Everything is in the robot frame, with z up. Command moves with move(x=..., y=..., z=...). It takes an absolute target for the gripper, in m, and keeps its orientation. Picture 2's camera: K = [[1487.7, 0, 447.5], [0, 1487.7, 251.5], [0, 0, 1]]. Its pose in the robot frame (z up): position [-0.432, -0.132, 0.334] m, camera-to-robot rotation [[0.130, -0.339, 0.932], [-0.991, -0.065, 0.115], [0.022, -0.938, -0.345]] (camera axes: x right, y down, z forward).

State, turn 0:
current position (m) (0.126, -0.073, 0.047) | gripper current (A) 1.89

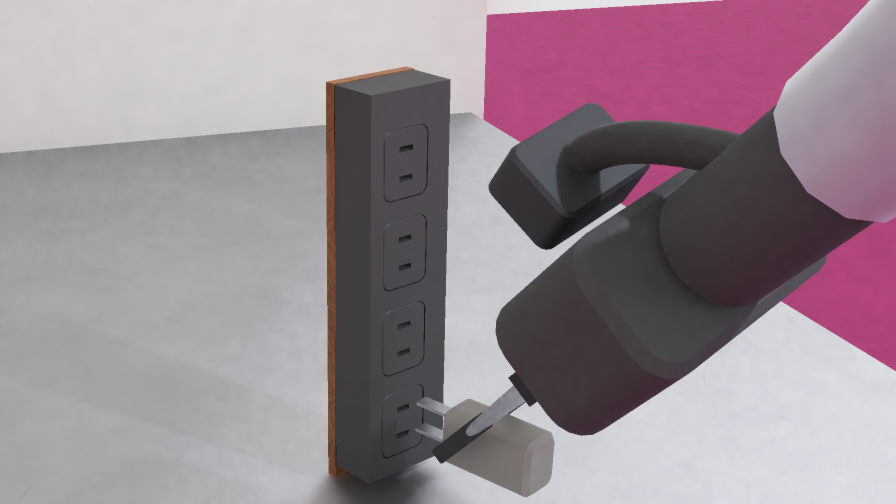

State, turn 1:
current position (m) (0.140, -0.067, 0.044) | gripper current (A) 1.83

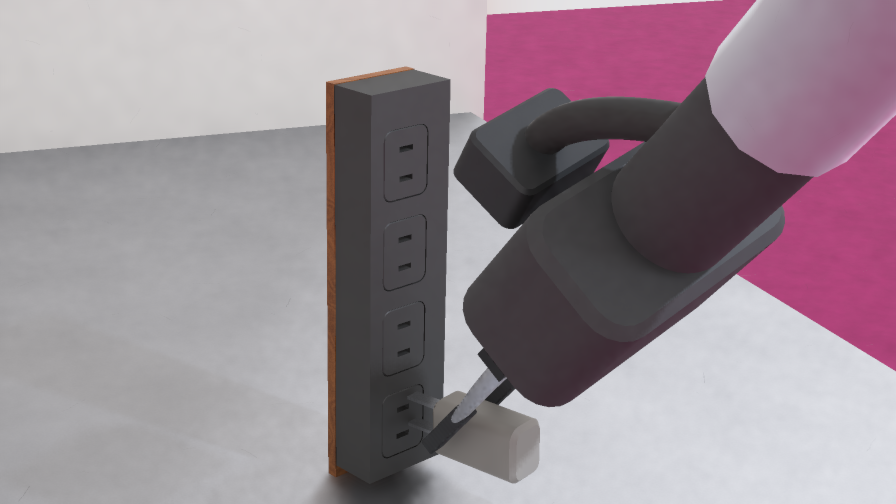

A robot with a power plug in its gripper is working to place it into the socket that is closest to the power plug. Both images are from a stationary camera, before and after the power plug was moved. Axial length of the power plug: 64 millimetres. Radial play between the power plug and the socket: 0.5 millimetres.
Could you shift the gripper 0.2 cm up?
move(x=0.140, y=-0.067, z=0.046)
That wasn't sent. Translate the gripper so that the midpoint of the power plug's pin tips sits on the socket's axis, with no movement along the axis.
move(x=0.136, y=-0.064, z=0.039)
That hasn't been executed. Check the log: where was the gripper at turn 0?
(0.126, -0.073, 0.047)
